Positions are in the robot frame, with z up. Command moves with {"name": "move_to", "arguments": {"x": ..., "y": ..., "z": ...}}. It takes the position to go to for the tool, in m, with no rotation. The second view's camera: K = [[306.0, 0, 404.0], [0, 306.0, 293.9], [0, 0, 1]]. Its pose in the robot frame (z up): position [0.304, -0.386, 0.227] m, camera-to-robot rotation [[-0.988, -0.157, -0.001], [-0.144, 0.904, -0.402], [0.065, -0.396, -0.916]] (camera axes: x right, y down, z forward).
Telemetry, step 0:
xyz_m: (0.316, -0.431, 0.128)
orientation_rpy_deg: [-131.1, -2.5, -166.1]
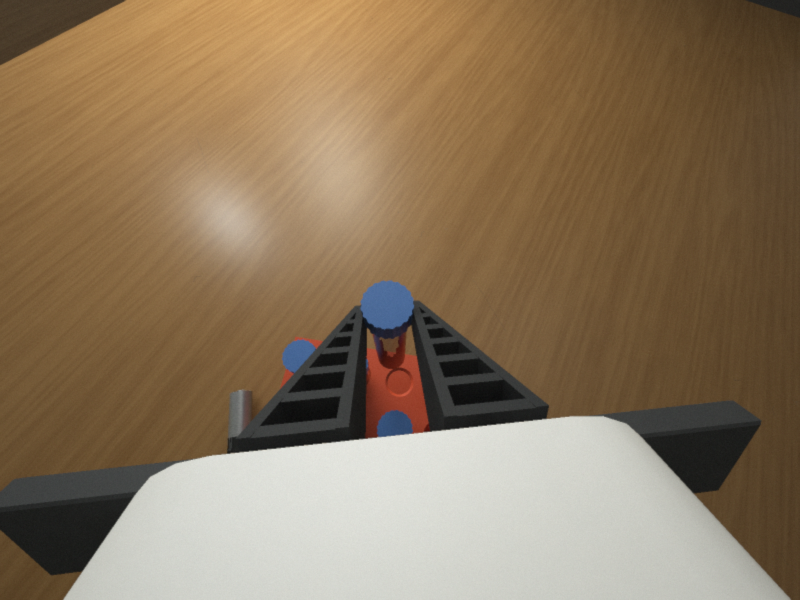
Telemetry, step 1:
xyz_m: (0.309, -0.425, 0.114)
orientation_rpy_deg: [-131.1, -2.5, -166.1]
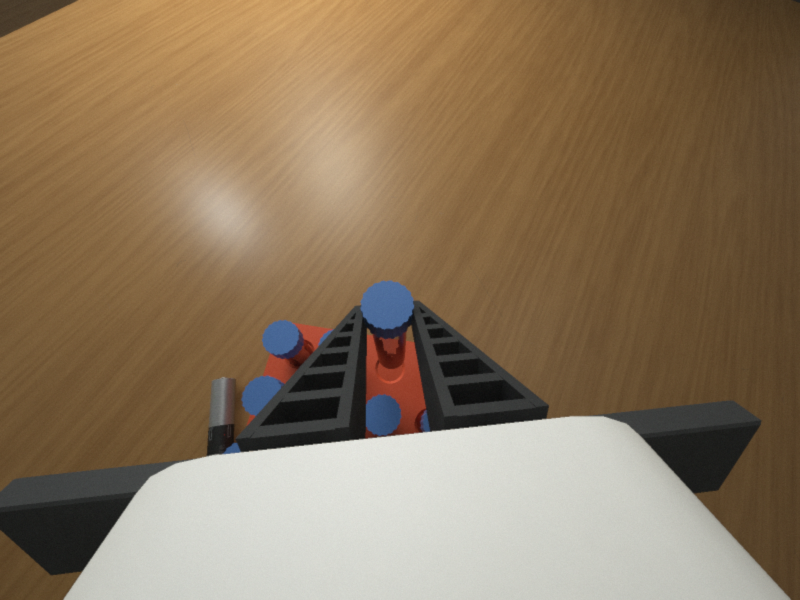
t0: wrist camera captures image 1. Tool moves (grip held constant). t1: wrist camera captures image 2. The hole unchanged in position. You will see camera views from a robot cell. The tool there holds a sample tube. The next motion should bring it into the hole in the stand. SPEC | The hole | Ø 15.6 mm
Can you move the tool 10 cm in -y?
{"name": "move_to", "arguments": {"x": 0.309, "y": -0.525, "z": 0.114}}
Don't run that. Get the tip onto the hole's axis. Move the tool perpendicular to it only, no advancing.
{"name": "move_to", "arguments": {"x": 0.309, "y": -0.423, "z": 0.114}}
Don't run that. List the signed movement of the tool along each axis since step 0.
(-0.007, 0.006, -0.014)
